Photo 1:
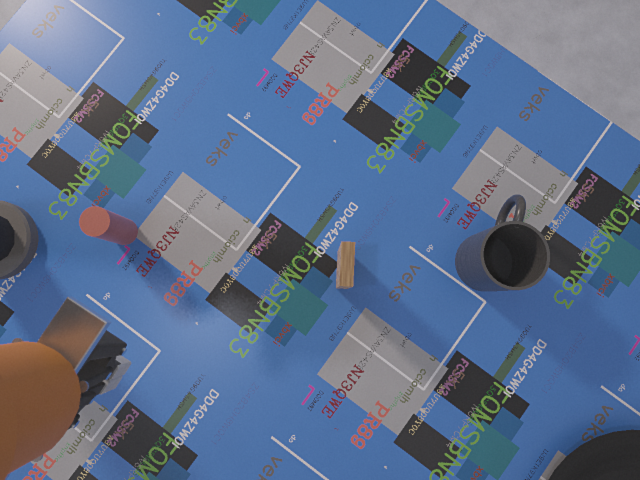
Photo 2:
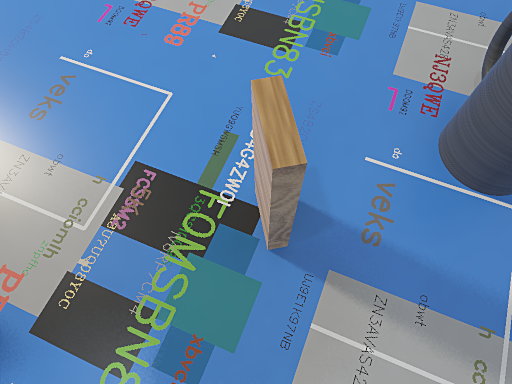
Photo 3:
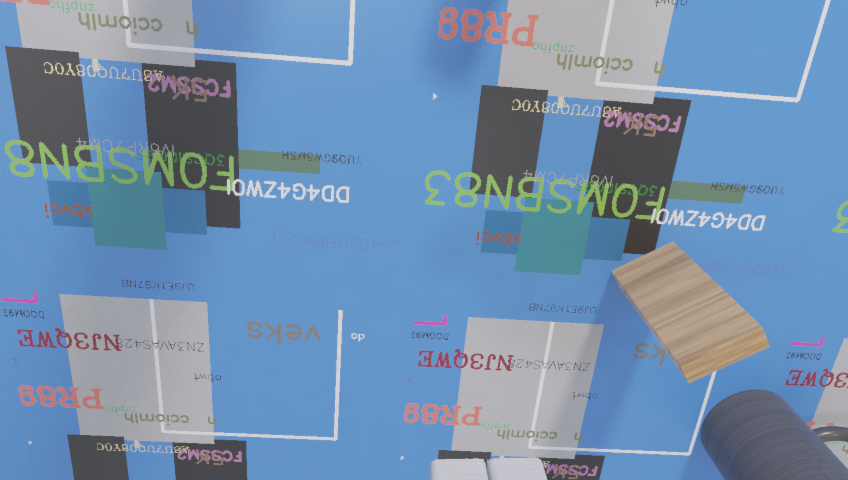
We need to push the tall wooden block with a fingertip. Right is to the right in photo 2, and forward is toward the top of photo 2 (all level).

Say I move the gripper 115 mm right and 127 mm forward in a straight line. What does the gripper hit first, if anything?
Nothing
